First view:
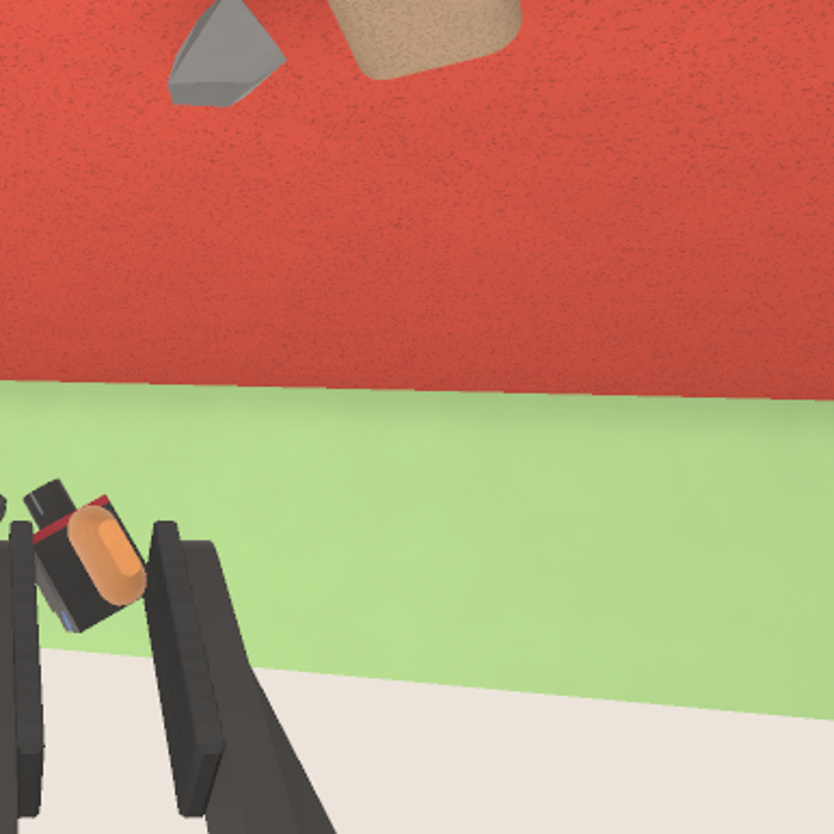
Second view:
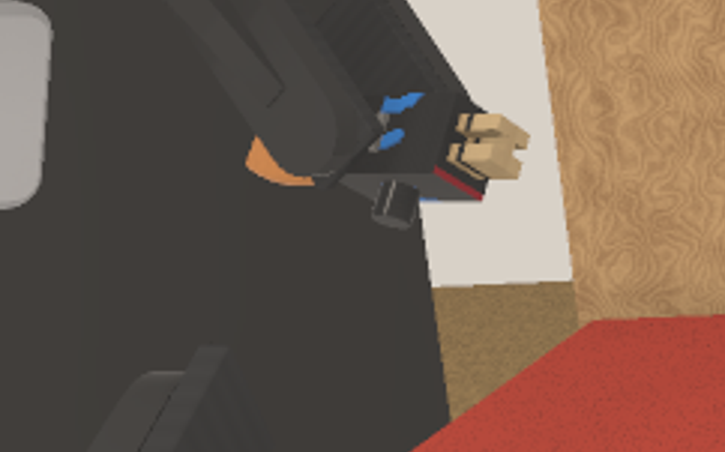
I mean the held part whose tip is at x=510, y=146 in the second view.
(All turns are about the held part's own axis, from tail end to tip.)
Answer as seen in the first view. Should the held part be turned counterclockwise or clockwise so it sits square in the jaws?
Clockwise
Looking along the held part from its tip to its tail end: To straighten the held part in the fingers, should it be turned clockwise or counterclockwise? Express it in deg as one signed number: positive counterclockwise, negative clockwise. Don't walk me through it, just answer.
+29
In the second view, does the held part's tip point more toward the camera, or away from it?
Toward
